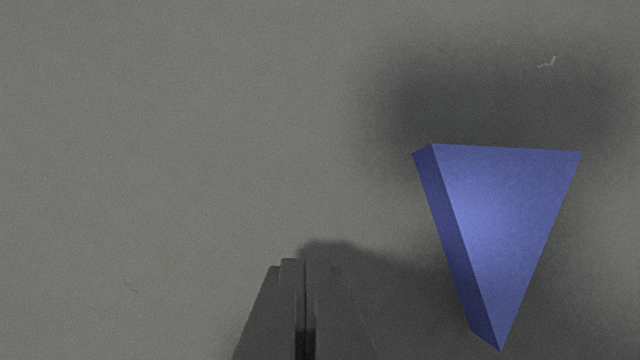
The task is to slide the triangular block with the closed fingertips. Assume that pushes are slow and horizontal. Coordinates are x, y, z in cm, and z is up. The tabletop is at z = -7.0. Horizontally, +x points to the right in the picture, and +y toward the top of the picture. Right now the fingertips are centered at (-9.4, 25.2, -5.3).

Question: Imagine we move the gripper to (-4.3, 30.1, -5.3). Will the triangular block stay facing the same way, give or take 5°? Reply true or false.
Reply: false

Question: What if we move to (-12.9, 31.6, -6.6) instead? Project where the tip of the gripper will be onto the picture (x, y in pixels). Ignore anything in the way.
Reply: (177, 51)

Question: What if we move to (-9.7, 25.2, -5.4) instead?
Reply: (291, 291)
